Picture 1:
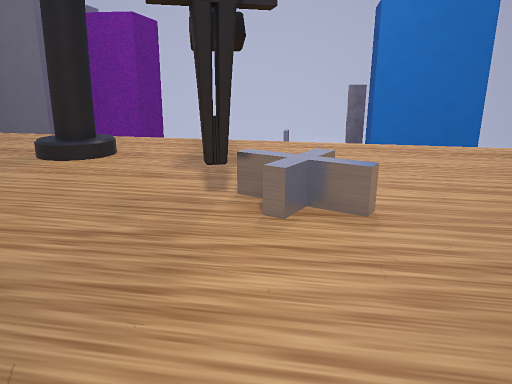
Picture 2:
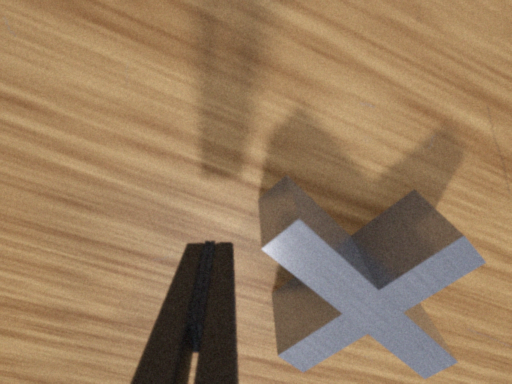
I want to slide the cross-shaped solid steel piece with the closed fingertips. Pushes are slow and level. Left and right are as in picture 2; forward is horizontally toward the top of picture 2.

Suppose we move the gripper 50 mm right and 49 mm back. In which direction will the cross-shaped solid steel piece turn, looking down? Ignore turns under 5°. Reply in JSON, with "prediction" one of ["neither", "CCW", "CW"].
{"prediction": "CCW"}
